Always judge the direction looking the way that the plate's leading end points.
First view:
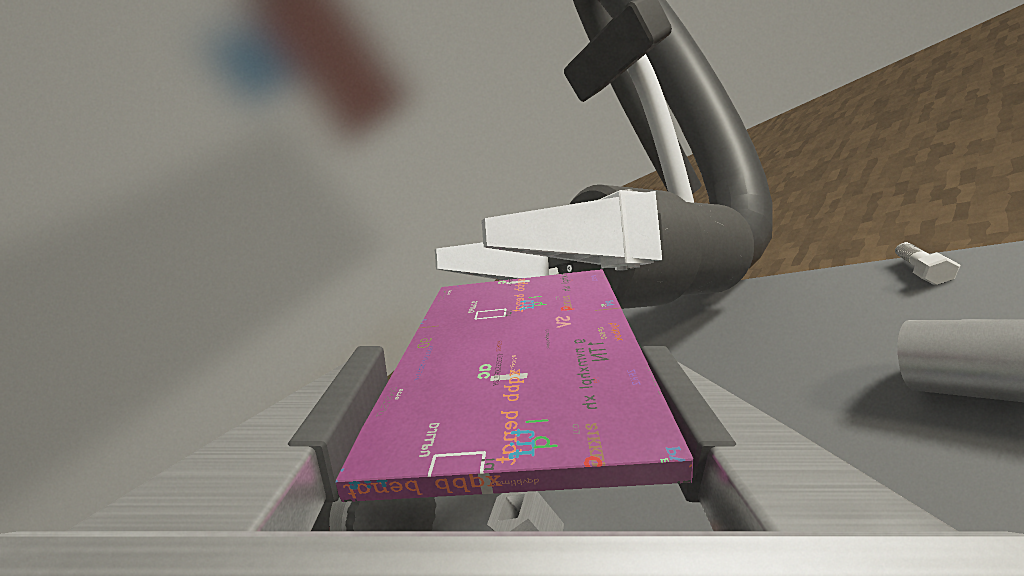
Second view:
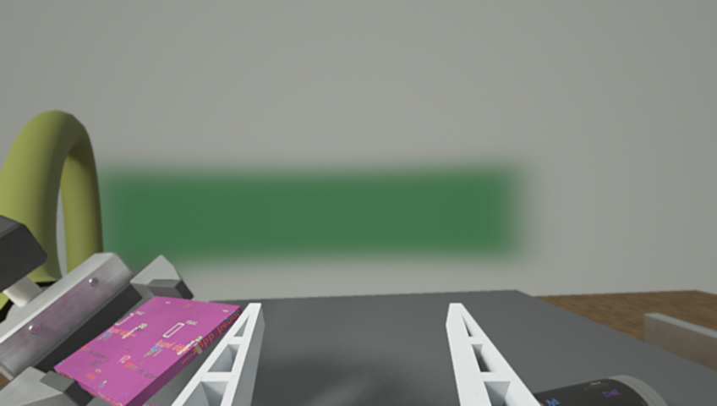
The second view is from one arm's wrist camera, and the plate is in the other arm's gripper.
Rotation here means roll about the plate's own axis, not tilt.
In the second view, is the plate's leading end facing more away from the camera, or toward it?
Toward
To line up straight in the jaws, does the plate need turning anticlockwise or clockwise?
Clockwise
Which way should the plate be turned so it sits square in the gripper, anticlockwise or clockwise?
Clockwise
